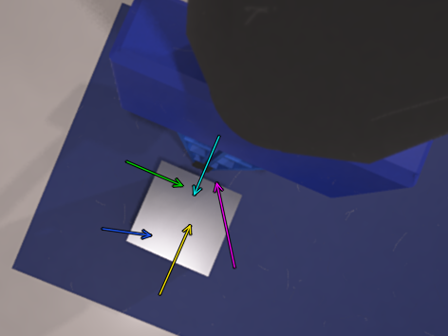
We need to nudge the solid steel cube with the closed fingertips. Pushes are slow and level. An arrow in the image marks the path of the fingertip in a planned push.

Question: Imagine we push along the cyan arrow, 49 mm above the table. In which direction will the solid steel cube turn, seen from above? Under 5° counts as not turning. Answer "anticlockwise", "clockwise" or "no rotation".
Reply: no rotation
